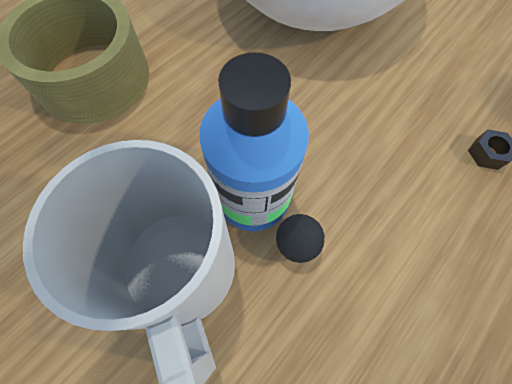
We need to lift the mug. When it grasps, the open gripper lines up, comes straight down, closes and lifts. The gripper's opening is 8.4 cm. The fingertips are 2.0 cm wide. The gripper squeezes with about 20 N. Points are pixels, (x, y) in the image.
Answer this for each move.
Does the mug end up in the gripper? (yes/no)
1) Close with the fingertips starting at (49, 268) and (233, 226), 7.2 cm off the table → yes
